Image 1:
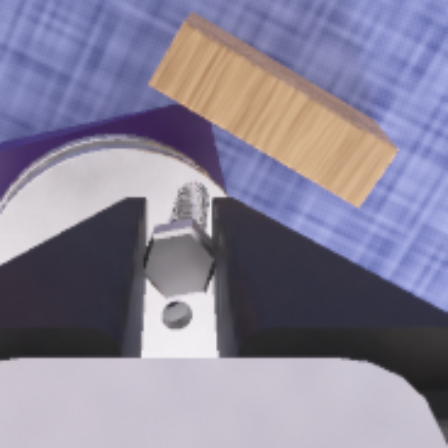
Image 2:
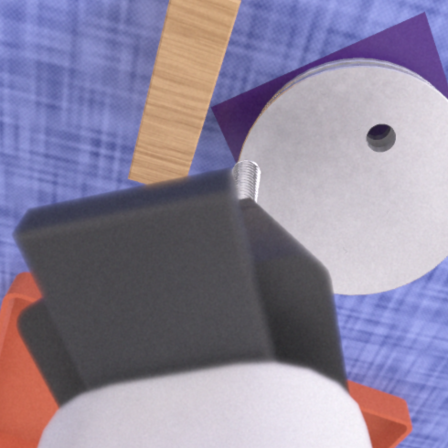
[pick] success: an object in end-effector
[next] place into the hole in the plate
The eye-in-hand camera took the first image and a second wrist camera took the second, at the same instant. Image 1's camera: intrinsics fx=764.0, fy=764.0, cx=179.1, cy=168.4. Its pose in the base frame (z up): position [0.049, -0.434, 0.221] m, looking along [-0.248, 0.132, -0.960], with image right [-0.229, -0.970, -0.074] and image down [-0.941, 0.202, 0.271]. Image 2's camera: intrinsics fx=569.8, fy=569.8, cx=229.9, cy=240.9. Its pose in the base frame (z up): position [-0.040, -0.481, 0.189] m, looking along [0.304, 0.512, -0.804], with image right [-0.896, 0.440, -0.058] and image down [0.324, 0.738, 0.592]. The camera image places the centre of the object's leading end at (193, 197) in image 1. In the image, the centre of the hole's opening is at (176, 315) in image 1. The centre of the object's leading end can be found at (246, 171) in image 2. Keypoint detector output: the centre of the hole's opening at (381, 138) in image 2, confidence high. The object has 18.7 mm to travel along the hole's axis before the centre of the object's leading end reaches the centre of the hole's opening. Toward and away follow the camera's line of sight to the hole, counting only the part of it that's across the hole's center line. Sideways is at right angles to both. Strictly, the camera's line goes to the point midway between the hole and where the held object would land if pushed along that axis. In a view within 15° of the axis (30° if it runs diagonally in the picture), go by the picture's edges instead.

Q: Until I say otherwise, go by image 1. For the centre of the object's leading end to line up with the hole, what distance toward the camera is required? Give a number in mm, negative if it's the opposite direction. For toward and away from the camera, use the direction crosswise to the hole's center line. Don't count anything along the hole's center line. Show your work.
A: Image 1: leading end at (193, 197), hole at (176, 315)
Image 2: leading end at (246, 171), hole at (381, 138)
Let g be the gap along the axis, d the offset away from image 1's camera, and s the offset to the right in image 1
s ≈ 17.7 mm
In image 1 it looks -23.7 mm out along the axis: 0.42 g + 0.9 d - 0.09 s = -23.7
In image 2 it looks -36.8 mm across the axis (right is positive): 0.97 d - 0.26 s = -36.8
Solving: g = 18.5 mm, d = -33.2 mm
Answer: -33.2
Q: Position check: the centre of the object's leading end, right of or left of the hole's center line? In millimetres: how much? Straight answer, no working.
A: right, 17.7 mm
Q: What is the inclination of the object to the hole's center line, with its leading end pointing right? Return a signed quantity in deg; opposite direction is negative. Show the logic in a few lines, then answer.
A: Leading end at (193, 197)
30 mm back along its center line: (185, 235)
If it were straight, that would be at (221, 234)
The difference has a component of 32.7 px left
At about 5.06 px/mm, that's 32.7 / 5.06 = 6.5 mm
Its back end leans asin(6.5 / 30) = 13° that way, so its leading end points right
Answer: 13
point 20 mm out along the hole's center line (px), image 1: (190, 348)
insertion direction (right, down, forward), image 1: [-0.17, -0.21, 0.96]
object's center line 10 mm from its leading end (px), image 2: (243, 190)
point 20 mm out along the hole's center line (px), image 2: (386, 155)
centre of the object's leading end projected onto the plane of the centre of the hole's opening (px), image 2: (255, 154)
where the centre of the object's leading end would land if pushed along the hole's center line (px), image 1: (179, 179)
